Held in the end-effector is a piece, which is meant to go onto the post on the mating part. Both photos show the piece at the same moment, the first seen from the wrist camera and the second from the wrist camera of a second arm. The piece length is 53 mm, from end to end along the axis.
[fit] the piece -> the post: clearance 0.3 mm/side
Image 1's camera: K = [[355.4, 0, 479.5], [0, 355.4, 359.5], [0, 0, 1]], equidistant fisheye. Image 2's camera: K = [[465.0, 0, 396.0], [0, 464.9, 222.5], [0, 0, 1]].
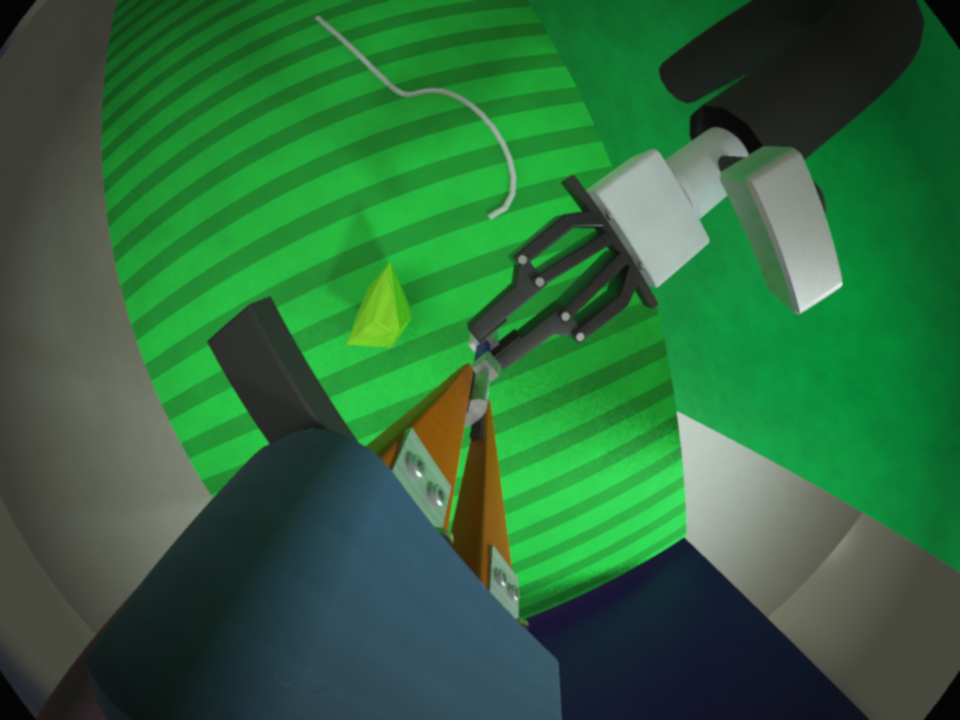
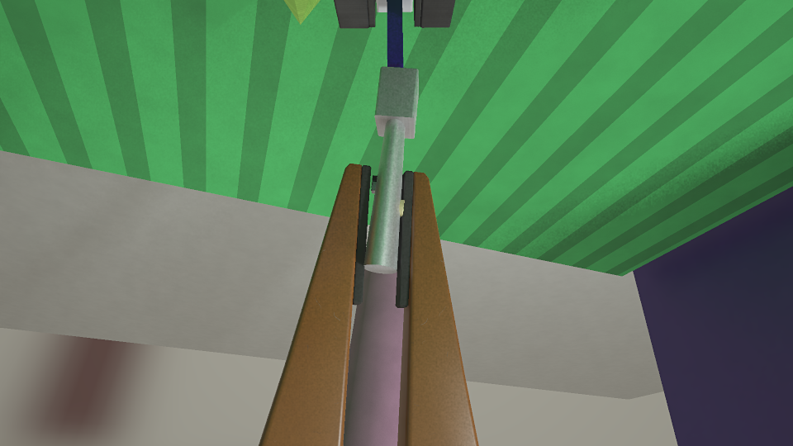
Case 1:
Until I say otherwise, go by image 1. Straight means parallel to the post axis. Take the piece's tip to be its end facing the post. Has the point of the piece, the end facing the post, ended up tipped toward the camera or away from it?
Away from it
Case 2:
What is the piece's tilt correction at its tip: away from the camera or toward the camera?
The tip needs 4° toward the camera.
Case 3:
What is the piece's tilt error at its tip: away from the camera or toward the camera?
The tip is off by 4° away from the camera.
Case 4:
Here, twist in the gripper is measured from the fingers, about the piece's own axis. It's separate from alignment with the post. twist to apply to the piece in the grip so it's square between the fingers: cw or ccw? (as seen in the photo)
cw
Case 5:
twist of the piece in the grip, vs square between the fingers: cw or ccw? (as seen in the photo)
ccw
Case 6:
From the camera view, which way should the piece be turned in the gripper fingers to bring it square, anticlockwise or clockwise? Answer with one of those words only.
clockwise
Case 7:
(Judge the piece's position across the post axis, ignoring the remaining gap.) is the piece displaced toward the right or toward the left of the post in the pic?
toward the right
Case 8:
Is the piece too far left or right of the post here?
right
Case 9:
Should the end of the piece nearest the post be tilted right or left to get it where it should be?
left
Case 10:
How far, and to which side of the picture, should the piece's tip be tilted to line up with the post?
5° to the left
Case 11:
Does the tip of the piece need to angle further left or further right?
Further left
